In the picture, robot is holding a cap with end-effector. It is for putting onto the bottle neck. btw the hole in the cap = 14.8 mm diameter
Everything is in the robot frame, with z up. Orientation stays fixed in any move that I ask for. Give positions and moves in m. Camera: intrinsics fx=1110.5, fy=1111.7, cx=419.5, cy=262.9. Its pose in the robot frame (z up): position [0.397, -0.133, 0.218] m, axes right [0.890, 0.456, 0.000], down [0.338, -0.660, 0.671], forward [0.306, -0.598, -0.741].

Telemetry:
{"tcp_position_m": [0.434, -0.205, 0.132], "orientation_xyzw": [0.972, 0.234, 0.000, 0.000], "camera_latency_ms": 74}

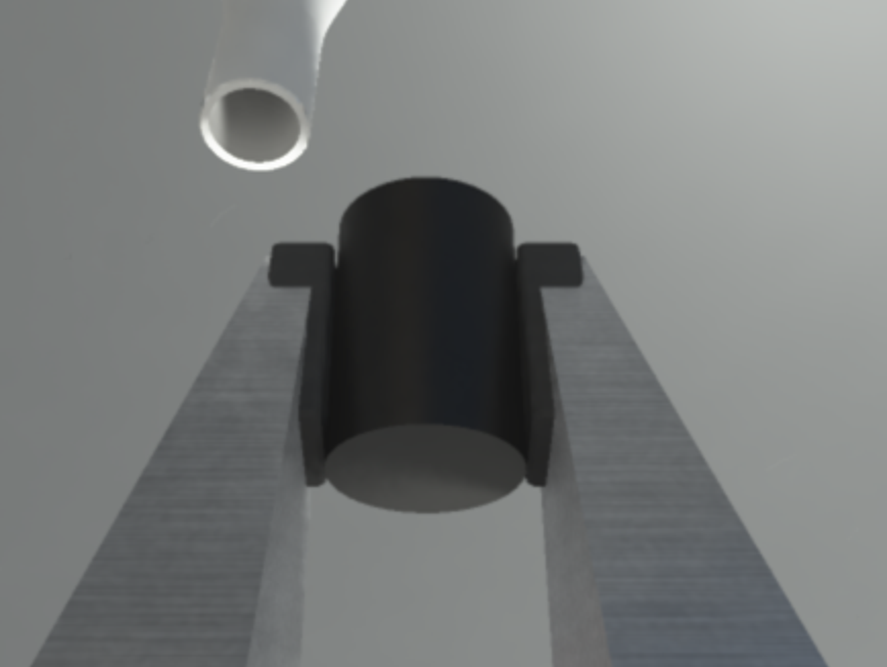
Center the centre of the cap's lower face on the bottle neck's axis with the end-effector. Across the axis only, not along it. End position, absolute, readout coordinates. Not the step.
[0.415, -0.212, 0.132]

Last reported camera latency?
74 ms

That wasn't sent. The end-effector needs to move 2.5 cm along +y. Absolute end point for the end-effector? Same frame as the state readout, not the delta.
[0.434, -0.180, 0.132]
